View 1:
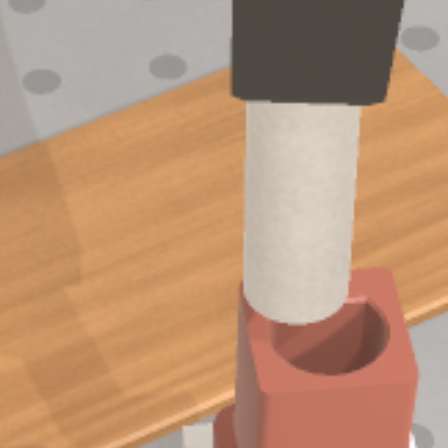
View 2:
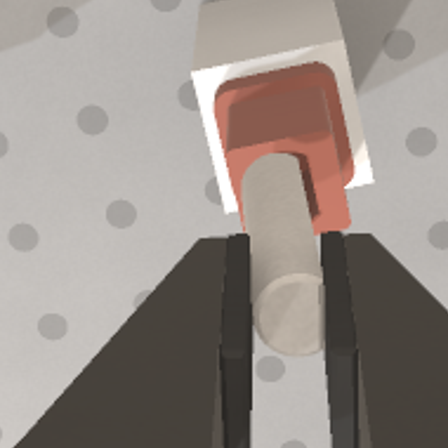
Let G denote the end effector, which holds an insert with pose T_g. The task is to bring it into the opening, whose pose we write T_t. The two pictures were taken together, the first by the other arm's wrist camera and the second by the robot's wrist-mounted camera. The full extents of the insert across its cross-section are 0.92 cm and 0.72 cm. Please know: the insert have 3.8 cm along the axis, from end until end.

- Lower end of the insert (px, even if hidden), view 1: (295, 292)
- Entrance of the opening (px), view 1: (327, 329)
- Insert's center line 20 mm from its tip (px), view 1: (303, 114)
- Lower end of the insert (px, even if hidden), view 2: (277, 185)
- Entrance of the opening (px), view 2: (288, 190)
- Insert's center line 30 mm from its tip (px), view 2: (293, 283)
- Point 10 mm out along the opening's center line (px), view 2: (291, 219)
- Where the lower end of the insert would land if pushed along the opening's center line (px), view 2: (276, 168)
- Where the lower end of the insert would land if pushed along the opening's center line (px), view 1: (292, 340)

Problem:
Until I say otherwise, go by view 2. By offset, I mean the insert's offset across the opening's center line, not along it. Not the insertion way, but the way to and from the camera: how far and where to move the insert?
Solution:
3.2 mm farther from the camera

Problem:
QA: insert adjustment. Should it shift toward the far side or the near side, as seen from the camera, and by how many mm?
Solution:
Far side, 3.2 mm

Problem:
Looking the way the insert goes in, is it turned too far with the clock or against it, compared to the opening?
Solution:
With it

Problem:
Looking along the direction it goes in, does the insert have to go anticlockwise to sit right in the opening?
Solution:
Yes

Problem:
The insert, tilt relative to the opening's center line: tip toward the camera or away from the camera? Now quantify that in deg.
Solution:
Away, 0.9 degrees

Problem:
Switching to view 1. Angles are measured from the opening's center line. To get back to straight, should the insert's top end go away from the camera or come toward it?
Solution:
Toward
